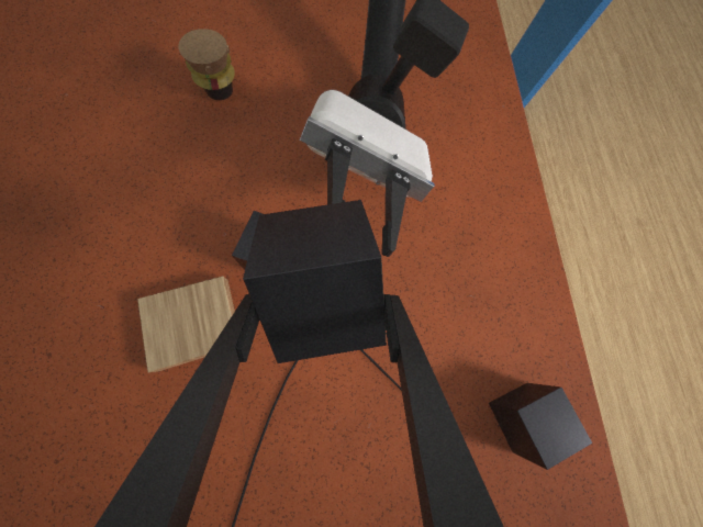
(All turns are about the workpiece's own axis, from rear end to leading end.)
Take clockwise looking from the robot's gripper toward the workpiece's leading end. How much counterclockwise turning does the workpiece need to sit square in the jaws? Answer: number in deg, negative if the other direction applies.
-7.5
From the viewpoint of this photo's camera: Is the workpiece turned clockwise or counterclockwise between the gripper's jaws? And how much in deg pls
counterclockwise, 7.5°
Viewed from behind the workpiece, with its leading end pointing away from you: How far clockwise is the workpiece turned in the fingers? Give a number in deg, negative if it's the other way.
-7.5
